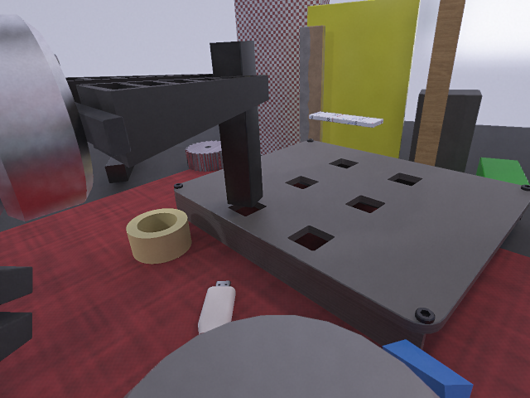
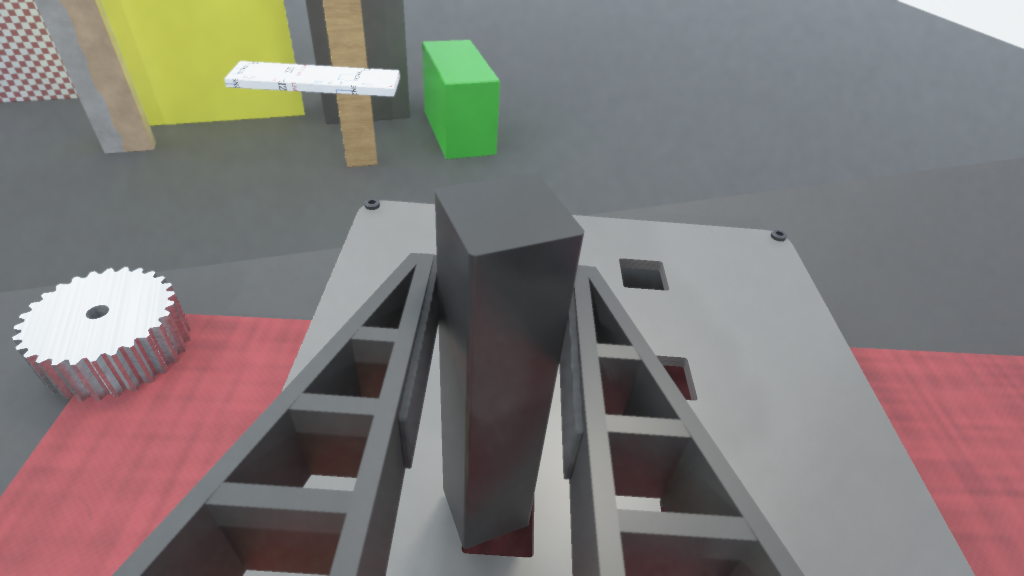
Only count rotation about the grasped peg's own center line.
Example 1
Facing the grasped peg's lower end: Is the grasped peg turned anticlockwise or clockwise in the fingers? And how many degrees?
clockwise, 24°

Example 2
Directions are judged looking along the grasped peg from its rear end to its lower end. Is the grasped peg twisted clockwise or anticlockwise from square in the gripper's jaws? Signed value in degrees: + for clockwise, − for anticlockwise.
-24

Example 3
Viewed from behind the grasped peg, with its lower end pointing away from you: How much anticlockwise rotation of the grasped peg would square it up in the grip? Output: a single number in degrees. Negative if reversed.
-24

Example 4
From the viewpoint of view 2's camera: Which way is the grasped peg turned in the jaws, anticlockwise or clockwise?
anticlockwise
